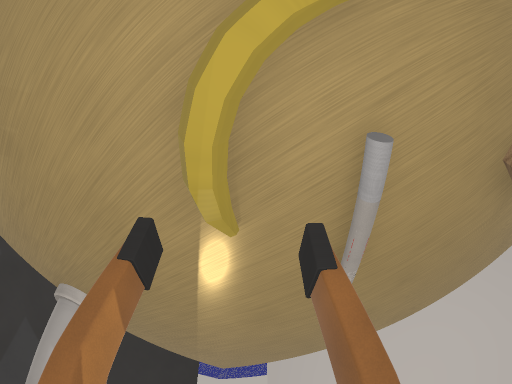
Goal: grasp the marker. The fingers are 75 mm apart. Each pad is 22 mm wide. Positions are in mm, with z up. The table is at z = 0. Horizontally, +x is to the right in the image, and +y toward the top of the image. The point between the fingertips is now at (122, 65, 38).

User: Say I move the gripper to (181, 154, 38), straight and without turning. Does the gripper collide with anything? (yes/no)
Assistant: no

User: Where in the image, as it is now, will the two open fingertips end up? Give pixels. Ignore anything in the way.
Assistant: (279, 36) and (447, 78)

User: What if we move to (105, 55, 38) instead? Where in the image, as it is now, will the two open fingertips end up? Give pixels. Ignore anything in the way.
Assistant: (138, 246) and (268, 254)

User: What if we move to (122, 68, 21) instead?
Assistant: (166, 211) and (297, 215)

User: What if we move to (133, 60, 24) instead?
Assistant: (186, 224) and (315, 227)

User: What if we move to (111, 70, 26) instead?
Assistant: (145, 213) and (279, 218)

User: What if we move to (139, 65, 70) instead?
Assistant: (174, 289) and (349, 290)

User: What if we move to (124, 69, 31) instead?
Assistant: (164, 220) and (304, 225)

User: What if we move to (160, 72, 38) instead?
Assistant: (227, 227) and (370, 227)
